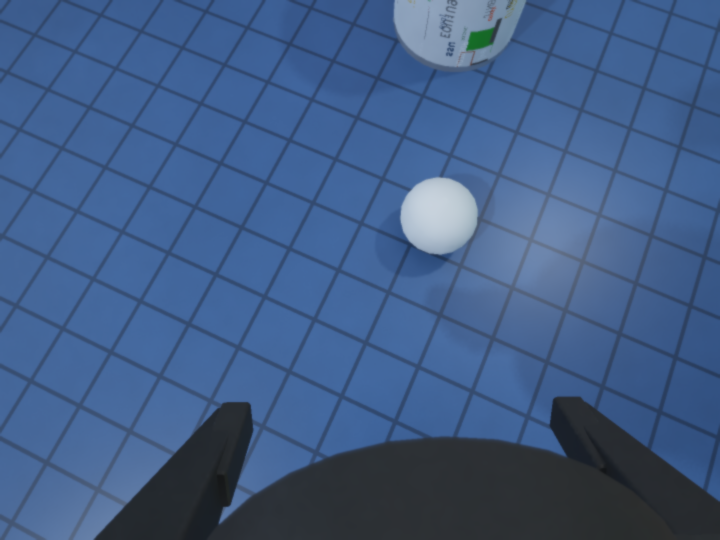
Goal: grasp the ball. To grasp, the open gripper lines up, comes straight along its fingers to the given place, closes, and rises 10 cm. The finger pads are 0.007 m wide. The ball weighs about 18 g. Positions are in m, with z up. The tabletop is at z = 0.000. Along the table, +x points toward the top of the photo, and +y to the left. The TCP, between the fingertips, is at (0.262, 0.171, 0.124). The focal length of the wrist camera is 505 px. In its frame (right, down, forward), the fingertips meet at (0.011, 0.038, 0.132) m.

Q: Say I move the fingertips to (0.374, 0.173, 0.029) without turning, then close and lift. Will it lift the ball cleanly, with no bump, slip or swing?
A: No

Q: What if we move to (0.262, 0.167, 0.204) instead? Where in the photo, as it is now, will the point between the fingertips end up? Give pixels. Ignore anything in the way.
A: (491, 422)

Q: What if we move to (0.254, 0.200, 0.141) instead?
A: (281, 452)

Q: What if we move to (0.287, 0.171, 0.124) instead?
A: (399, 320)

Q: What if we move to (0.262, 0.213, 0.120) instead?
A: (245, 414)

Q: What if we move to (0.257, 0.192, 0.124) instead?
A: (319, 435)

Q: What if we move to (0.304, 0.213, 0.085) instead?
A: (274, 291)

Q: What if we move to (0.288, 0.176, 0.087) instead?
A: (379, 335)
